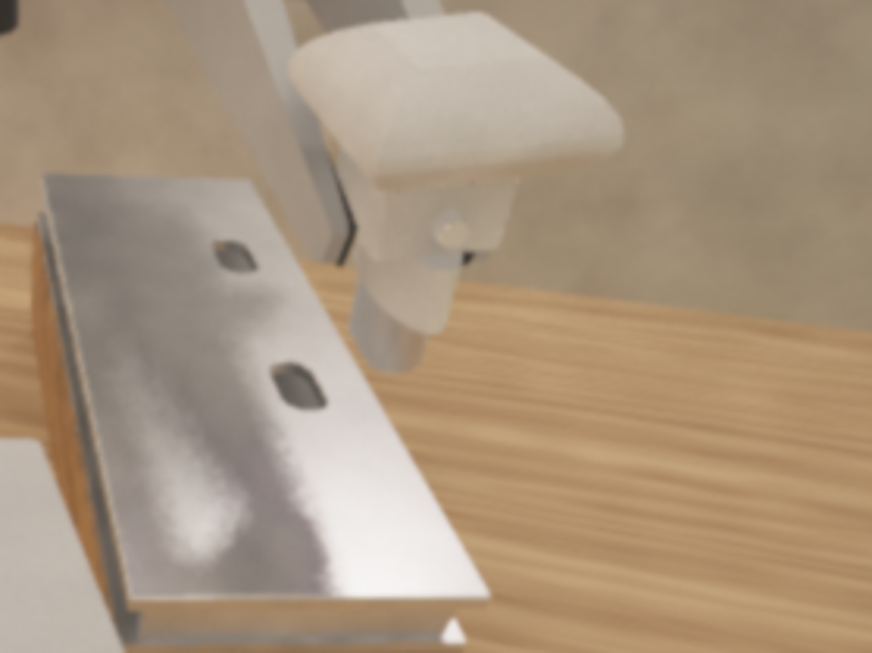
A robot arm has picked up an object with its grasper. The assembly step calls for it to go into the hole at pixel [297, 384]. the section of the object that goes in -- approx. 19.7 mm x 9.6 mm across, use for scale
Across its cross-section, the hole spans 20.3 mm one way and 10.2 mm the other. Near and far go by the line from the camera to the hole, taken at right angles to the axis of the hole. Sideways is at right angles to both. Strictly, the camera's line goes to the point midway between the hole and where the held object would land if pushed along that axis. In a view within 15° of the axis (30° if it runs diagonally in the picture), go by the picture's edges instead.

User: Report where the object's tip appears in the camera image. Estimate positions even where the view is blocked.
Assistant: x=383, y=345

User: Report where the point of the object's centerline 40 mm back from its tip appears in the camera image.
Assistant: x=435, y=112

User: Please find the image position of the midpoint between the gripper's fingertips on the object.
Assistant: x=410, y=247

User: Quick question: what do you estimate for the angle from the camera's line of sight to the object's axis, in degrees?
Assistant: 60 deg

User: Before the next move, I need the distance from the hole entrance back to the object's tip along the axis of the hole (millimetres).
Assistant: 27.3 mm

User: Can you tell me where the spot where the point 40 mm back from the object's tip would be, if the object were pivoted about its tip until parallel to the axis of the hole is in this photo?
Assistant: x=470, y=111

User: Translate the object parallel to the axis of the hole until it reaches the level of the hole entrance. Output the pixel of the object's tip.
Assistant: x=339, y=466

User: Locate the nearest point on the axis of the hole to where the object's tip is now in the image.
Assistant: x=333, y=268

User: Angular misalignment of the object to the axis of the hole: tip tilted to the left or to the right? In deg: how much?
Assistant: Right, 7 deg

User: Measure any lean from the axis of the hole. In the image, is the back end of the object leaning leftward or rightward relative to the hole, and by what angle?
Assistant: Leftward, 7°

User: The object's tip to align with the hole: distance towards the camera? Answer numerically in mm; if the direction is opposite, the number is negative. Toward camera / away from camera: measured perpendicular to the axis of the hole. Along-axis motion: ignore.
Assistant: -27.2

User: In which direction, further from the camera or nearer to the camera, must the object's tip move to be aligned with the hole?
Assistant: Further

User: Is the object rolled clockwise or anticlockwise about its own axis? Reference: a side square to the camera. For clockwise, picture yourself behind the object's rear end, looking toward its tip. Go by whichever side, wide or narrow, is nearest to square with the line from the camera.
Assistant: Anticlockwise

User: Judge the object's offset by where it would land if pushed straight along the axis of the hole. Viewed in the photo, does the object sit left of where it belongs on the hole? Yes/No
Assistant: No

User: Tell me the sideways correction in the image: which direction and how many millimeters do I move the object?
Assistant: Left, 13.6 mm

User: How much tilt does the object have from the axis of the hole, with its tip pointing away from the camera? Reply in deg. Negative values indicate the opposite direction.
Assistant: +3

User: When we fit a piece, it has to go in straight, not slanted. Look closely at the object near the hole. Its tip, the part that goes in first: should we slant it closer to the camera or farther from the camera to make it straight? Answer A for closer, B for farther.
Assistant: A
